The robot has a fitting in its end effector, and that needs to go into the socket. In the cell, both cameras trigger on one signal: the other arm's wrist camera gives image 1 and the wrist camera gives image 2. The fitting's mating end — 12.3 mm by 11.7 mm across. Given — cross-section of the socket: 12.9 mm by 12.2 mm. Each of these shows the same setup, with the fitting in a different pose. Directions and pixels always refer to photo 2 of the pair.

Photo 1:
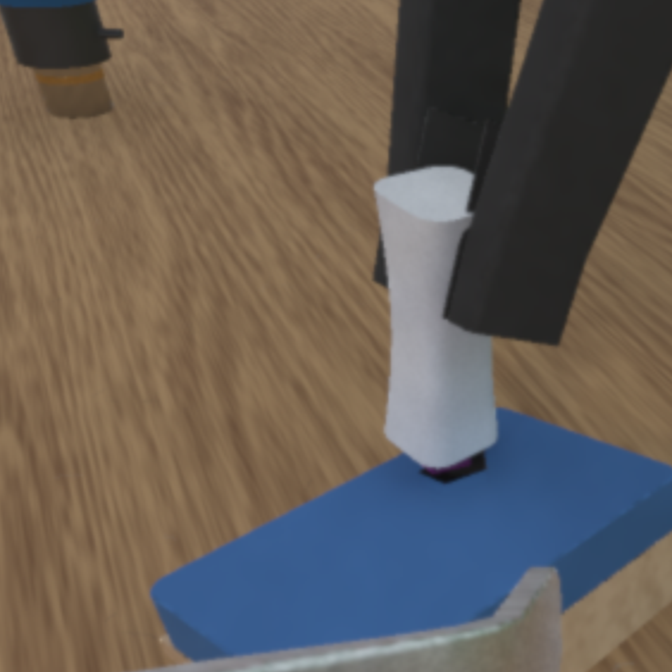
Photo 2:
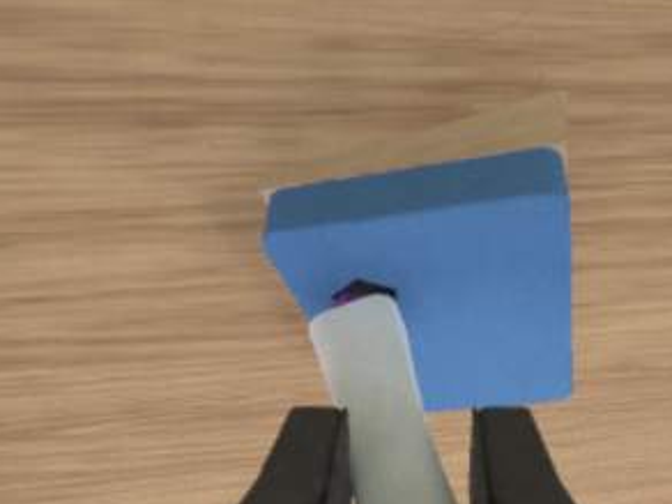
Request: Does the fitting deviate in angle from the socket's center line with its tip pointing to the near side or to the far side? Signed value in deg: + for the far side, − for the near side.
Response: 7
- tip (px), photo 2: (353, 310)
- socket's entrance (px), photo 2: (366, 299)
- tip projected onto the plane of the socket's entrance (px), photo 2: (353, 303)

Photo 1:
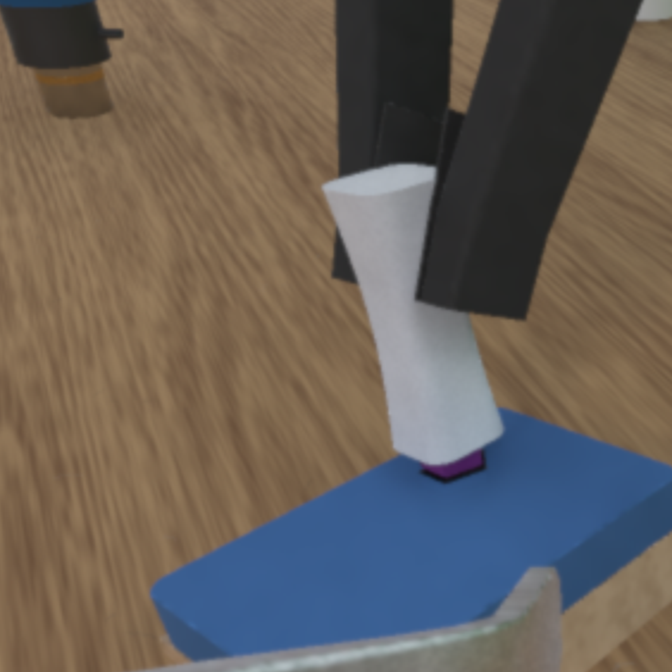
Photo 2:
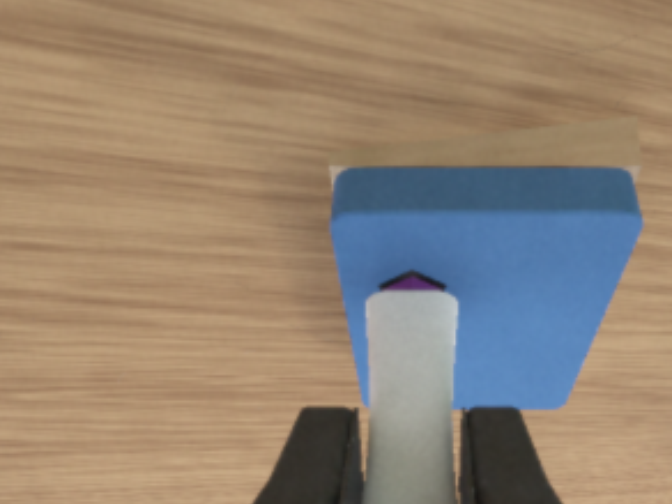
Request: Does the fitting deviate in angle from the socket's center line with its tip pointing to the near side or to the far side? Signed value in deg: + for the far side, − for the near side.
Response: 0
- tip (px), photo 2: (412, 295)
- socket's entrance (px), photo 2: (412, 291)
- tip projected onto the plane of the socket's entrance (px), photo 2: (412, 291)

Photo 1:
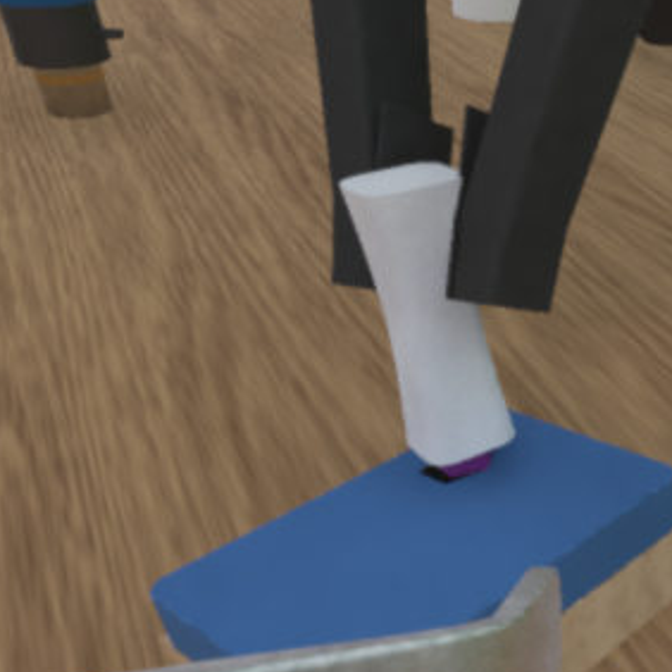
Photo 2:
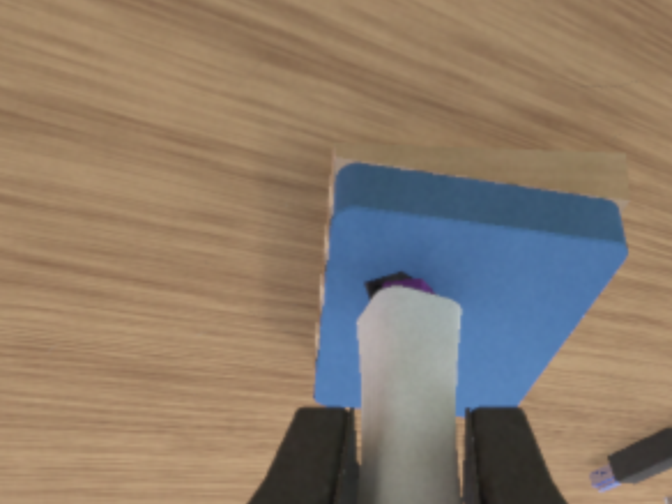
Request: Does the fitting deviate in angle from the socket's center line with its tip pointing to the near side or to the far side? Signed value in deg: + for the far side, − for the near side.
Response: 0
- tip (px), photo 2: (408, 295)
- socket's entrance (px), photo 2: (396, 292)
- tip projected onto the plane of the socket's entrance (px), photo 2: (408, 290)

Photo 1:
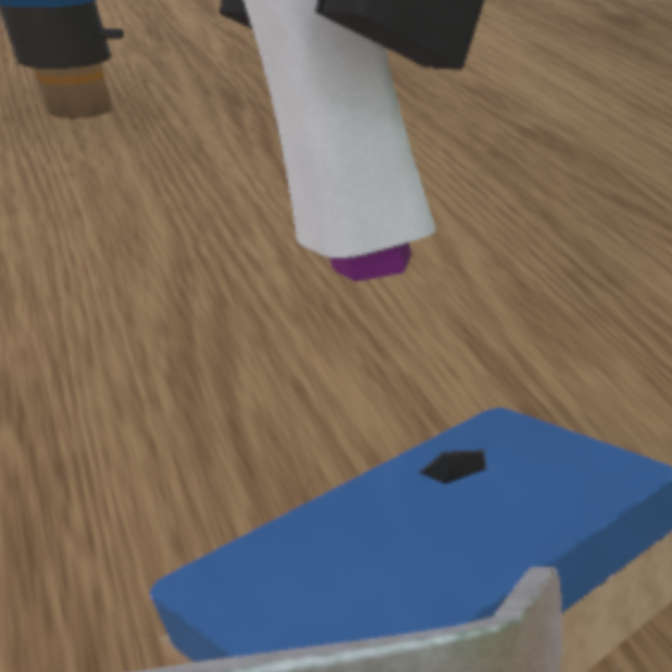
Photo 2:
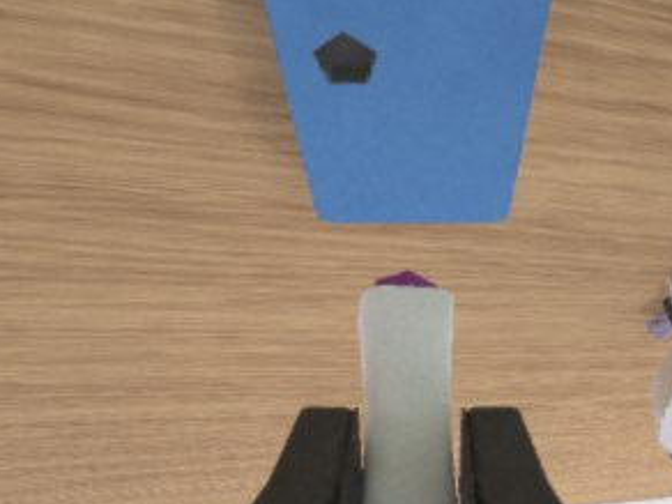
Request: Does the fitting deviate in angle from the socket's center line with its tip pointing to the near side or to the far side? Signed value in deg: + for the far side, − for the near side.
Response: 1
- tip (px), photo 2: (404, 287)
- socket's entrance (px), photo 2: (345, 61)
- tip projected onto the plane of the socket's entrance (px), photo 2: (407, 111)

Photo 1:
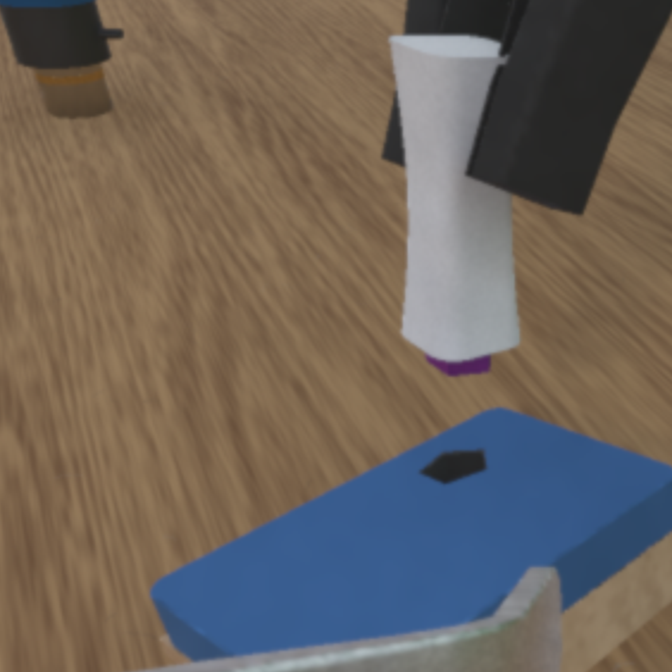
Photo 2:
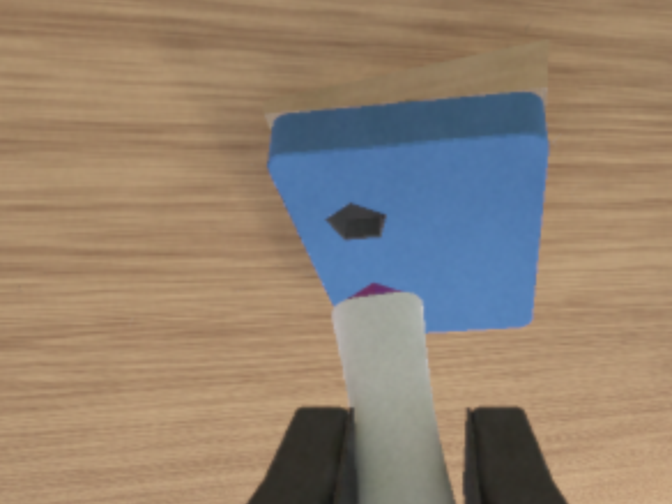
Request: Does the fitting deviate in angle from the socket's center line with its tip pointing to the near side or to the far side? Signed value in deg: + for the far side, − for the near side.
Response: 8
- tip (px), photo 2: (375, 301)
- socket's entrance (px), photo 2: (357, 223)
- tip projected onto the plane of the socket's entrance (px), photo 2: (378, 212)
